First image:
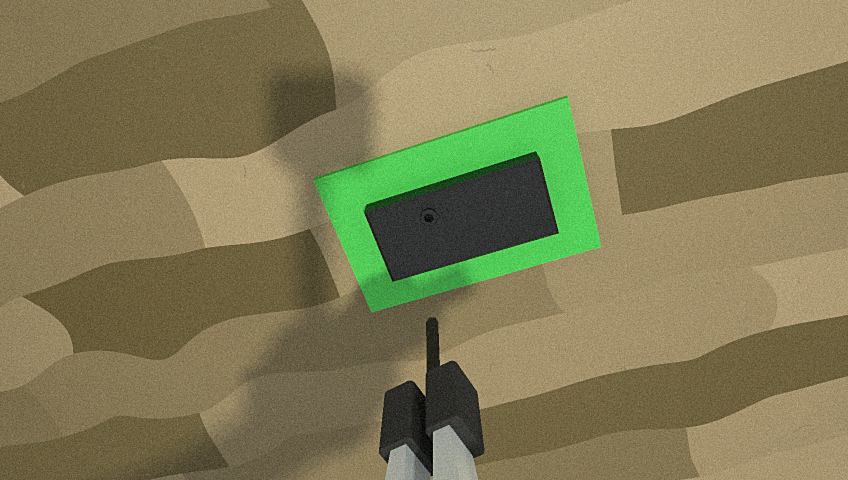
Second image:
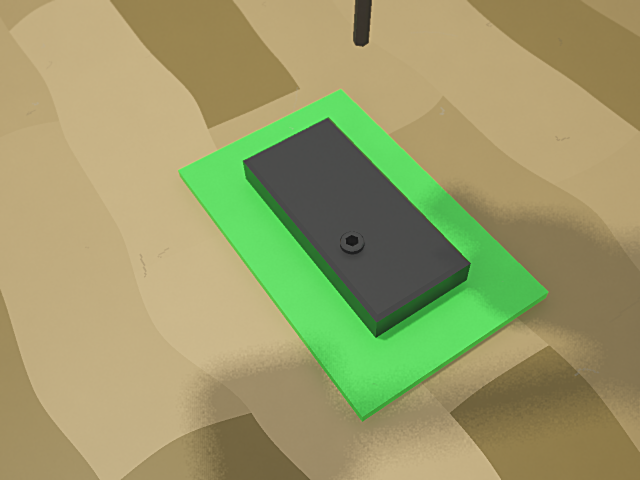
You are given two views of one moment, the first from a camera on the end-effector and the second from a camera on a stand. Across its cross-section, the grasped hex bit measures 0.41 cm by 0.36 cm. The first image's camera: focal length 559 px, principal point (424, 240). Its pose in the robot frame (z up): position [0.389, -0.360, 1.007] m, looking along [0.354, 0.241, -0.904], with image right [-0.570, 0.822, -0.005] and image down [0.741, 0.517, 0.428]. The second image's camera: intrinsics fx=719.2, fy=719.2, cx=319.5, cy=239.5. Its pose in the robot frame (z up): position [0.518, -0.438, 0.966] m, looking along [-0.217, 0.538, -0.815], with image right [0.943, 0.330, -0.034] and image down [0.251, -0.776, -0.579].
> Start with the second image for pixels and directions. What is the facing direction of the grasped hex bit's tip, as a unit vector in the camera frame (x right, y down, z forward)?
[-0.01, 0.59, 0.81]

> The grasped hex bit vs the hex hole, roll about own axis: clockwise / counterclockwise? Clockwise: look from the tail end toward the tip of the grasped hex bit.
Counterclockwise

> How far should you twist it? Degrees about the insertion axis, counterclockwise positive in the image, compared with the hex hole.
-12

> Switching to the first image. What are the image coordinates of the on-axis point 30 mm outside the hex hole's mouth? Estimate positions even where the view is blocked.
(429, 245)

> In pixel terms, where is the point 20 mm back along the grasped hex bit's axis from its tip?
(433, 359)

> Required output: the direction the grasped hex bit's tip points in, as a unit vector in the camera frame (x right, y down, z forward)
[0.00, -0.47, 0.88]

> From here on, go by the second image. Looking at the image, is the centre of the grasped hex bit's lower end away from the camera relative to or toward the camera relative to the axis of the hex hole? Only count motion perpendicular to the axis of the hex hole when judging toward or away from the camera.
Away

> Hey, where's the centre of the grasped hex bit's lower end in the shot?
(360, 42)

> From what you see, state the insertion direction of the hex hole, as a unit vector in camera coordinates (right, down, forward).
[0.03, 0.58, 0.81]

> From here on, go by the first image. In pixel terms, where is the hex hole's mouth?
(428, 218)

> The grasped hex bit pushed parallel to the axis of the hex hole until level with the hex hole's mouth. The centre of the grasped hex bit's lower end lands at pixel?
(430, 222)

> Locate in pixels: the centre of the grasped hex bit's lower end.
(432, 321)

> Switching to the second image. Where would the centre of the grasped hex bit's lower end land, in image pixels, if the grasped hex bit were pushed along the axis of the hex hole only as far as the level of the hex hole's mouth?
(357, 237)

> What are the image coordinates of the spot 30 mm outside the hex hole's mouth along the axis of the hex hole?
(352, 185)

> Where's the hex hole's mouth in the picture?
(352, 240)

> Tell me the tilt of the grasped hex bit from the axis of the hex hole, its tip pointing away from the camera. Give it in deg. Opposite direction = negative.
-1
